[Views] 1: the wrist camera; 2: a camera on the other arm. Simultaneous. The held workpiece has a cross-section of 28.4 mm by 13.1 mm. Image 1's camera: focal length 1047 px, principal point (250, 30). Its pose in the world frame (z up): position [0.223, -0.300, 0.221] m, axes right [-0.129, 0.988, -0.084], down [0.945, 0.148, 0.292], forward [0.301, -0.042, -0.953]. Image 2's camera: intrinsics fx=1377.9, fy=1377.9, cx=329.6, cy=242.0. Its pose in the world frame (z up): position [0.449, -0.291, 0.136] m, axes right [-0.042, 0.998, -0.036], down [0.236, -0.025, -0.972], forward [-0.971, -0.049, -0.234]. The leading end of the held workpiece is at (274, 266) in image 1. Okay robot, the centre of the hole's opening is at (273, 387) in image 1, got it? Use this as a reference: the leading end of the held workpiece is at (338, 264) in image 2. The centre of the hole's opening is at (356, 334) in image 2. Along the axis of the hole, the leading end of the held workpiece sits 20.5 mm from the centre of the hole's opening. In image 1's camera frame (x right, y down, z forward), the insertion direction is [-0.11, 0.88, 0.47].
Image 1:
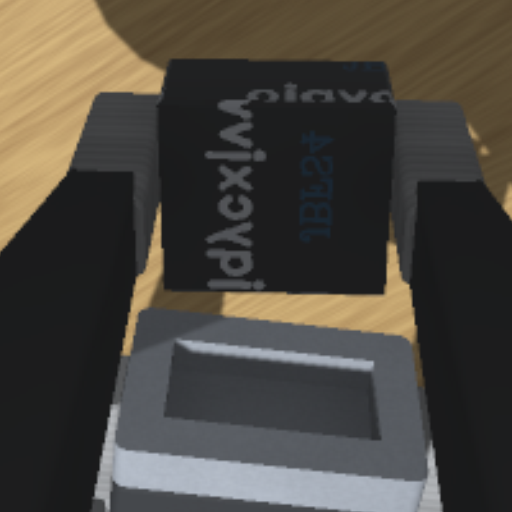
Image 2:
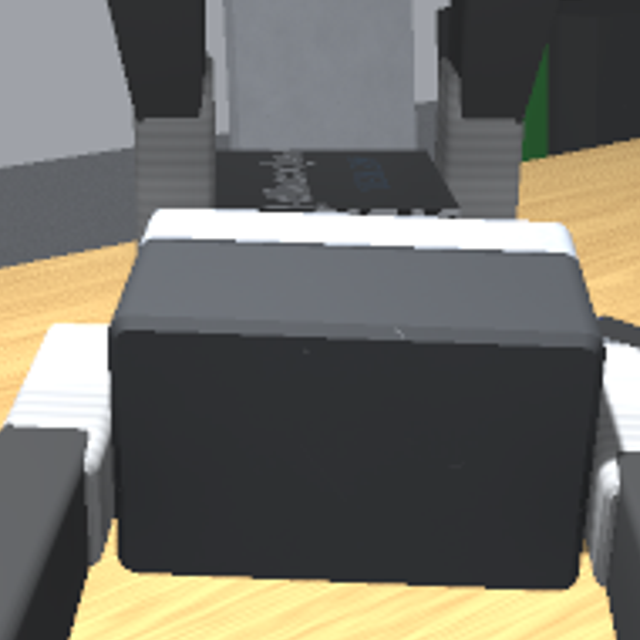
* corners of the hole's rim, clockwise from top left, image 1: (174, 339), (374, 361), (381, 440), (163, 417)
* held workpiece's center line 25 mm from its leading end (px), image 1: (276, 98)
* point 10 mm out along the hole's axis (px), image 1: (282, 335)
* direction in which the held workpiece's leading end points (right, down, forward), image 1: [0.00, 0.93, 0.38]
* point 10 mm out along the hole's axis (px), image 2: (357, 291)
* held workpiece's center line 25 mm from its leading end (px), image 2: (321, 202)
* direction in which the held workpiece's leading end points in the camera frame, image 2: [0.08, 0.32, -0.94]
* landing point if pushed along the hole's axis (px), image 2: (332, 348)
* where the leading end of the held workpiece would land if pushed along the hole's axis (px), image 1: (257, 376)
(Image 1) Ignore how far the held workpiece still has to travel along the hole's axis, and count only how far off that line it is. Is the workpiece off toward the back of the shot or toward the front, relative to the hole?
Toward the back
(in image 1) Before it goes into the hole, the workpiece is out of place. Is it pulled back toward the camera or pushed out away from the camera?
Pushed out
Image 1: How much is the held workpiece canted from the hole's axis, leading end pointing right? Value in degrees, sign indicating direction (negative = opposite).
7
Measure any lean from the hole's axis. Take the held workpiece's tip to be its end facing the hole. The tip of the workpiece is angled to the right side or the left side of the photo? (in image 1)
It is angled to the right side.
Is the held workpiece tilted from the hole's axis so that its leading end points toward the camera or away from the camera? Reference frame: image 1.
toward
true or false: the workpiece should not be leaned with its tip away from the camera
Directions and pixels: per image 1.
false
